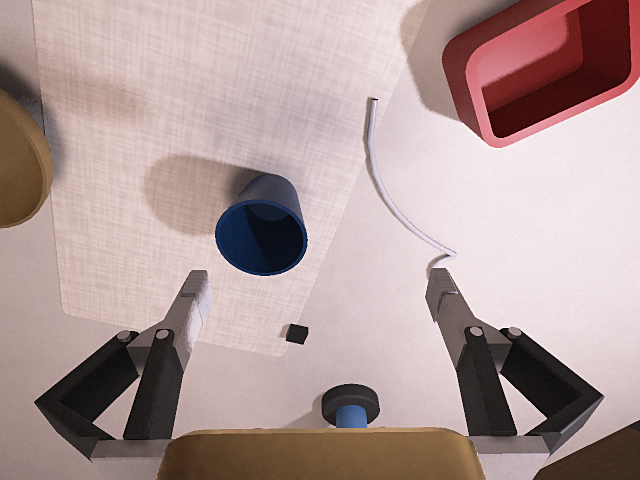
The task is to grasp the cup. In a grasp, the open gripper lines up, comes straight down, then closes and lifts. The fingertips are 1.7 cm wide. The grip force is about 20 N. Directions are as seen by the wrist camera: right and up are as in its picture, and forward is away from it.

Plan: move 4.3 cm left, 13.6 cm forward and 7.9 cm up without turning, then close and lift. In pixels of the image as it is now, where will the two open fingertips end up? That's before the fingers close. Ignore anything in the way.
[207, 175] and [332, 174]

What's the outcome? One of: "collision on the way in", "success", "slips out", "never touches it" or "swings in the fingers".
slips out
